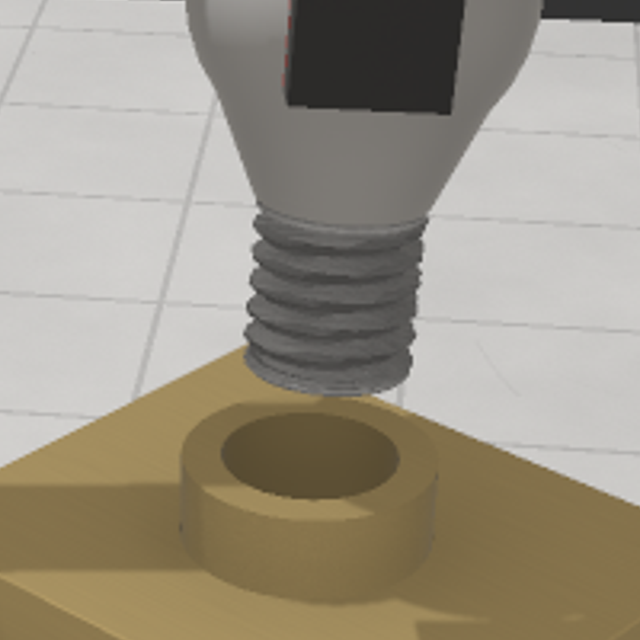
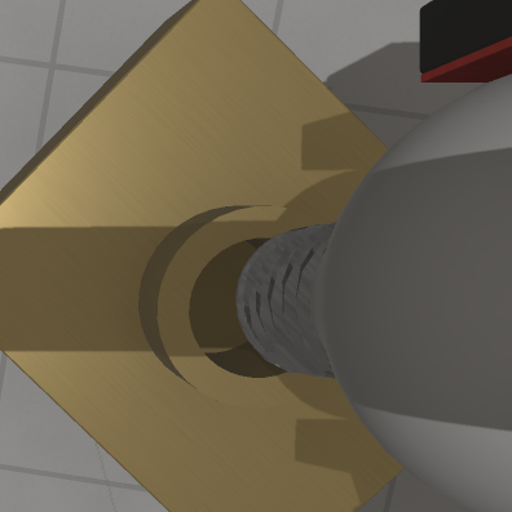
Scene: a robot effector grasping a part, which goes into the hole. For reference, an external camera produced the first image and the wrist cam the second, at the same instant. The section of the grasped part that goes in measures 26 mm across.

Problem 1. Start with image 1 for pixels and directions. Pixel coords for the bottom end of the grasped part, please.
(326, 368)
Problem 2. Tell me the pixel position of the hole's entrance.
(310, 455)
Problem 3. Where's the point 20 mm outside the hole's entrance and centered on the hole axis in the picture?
(316, 335)
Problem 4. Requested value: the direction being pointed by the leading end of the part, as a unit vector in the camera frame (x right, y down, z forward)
[-0.06, 0.86, 0.50]
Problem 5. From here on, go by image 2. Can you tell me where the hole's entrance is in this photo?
(261, 308)
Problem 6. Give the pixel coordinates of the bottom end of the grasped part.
(305, 300)
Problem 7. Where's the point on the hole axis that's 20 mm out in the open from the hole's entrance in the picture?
(311, 324)
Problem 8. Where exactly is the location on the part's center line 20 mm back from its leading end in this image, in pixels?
(377, 300)
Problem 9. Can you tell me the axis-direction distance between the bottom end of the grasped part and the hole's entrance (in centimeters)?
1.30
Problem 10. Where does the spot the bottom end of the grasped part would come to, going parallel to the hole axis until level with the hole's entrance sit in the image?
(273, 291)
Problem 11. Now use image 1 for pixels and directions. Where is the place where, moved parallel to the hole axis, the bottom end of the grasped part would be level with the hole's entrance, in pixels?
(322, 444)
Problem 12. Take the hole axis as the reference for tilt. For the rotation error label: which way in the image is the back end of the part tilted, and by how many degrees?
Right, 2°
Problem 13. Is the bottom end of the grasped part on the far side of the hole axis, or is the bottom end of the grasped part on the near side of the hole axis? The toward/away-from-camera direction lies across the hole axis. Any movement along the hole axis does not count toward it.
Far side
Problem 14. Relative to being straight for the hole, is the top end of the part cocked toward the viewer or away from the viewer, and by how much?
Away from the viewer, 7°
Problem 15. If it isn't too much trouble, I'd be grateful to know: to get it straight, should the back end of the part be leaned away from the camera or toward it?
Toward
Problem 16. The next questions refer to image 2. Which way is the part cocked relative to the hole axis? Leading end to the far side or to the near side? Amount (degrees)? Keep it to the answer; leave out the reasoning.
1° to the near side
